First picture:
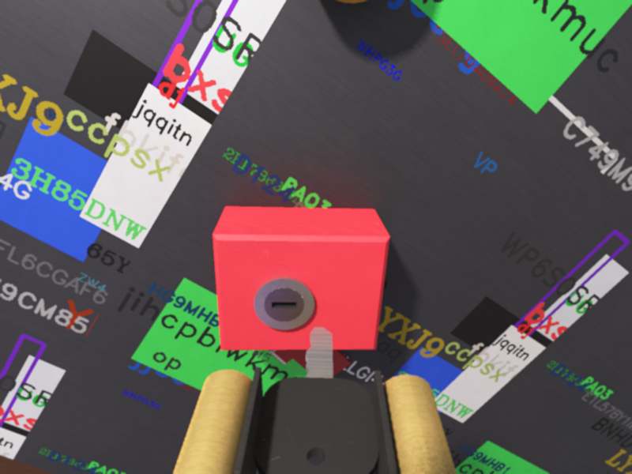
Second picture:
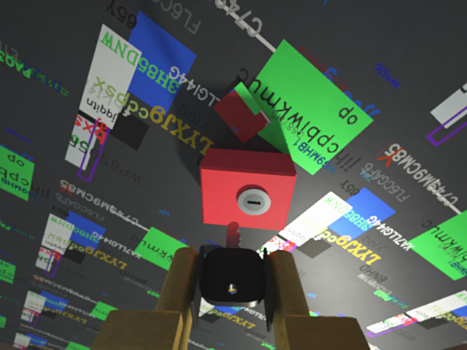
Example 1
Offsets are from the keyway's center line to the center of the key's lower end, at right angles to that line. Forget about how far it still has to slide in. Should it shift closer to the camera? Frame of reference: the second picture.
Yes

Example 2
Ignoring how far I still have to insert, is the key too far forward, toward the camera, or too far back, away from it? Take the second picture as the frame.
It's too far back.

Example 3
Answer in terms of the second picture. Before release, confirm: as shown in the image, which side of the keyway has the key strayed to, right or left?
Left

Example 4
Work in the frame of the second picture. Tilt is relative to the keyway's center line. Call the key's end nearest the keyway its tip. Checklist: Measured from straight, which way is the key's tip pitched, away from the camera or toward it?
The tip is pitched 3.9° away from the camera.

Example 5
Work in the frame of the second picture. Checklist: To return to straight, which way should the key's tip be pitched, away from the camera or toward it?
The tip should be pitched 3.9° toward the camera.

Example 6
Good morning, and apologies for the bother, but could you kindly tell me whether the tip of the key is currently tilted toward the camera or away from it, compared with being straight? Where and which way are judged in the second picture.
Away

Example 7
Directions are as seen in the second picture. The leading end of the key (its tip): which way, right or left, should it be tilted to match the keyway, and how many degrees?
Right, 4.4°
